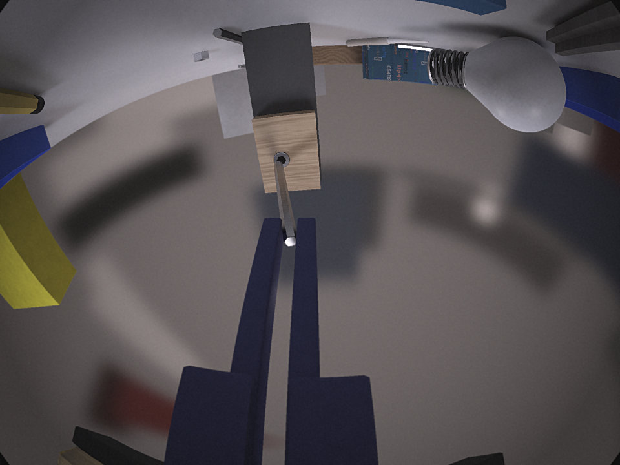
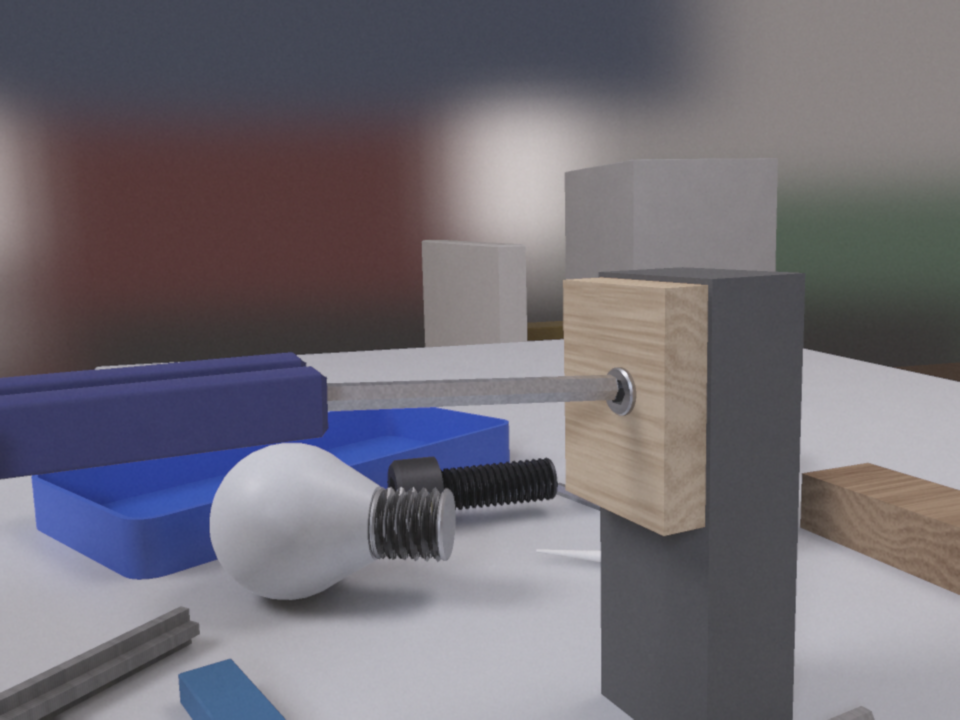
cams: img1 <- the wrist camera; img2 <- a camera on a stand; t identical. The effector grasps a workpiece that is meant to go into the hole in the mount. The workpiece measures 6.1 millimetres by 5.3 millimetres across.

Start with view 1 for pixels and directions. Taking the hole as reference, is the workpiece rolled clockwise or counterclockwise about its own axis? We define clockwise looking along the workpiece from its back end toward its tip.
clockwise

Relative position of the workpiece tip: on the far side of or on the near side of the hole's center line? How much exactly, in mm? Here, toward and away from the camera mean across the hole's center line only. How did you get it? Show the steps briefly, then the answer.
View 1: tip at [278, 164], hole at [281, 160]
View 2: tip at [613, 387], hole at [616, 391]
Let g be the gap along the axis, d the offset away from view 1's camera, and s the offset to the right in view 1
s ≈ -1.3 mm
In view 1 it looks 3.1 mm out along the axis: 0.37 g + 0.93 d + 0.01 s = 3.1
In view 2 it looks 0.6 mm out along the axis: 0.82 g - 0.34 d + 0.46 s = 0.6
Solving: g = 2.4 mm, d = 2.4 mm
=> 2.4 mm to the far side

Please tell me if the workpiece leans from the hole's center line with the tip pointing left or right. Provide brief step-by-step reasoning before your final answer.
Tip at [278, 164]
50 mm back along its center line: [284, 203]
If it were straight, that would be at [266, 202]
The difference has a component of 17.7 px right
At about 2.01 px/mm, that's 17.7 / 2.01 = 8.8 mm
Its back end leans asin(8.8 / 50) = 10° that way, so its tip points left
=> left
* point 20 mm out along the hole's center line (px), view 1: [277, 172]
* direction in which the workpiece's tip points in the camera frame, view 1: [-0.18, -0.64, 0.75]
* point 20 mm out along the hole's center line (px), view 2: [543, 401]
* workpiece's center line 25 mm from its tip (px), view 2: [511, 390]
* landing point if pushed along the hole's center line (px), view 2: [622, 386]
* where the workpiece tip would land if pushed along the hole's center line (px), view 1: [278, 162]
